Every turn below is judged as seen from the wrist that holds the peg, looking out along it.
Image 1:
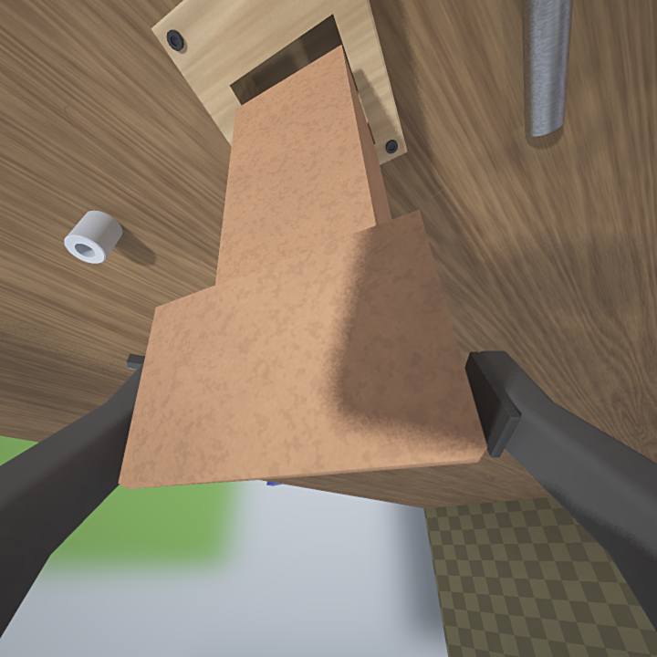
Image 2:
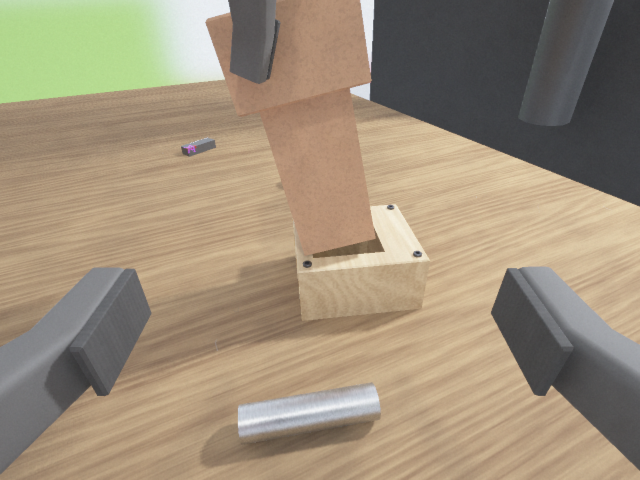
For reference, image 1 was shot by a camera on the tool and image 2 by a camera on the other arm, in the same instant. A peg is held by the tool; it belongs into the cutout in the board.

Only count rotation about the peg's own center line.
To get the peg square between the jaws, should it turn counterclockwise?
No
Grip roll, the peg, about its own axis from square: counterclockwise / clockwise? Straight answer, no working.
Counterclockwise
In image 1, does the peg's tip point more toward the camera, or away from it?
Away
